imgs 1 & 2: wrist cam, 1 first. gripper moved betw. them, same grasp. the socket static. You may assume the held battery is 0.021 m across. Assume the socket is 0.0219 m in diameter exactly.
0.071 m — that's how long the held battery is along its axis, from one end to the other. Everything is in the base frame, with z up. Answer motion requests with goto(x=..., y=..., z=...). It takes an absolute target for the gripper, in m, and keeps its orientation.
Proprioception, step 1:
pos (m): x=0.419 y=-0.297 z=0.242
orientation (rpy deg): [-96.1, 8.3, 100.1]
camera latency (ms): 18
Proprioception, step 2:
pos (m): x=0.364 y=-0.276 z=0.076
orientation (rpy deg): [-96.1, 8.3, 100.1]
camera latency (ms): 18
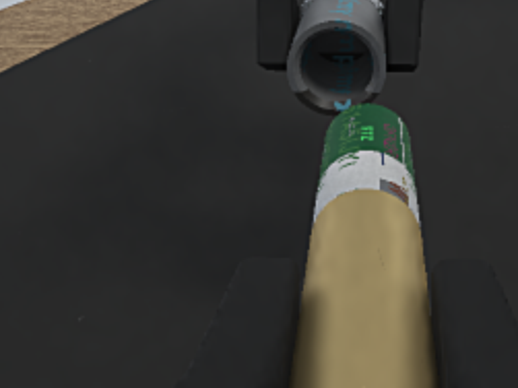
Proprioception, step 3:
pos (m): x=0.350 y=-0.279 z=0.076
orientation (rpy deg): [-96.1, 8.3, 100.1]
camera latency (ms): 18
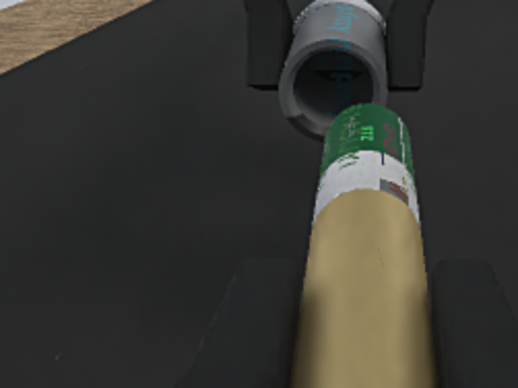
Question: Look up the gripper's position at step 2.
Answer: x=0.364 y=-0.276 z=0.076
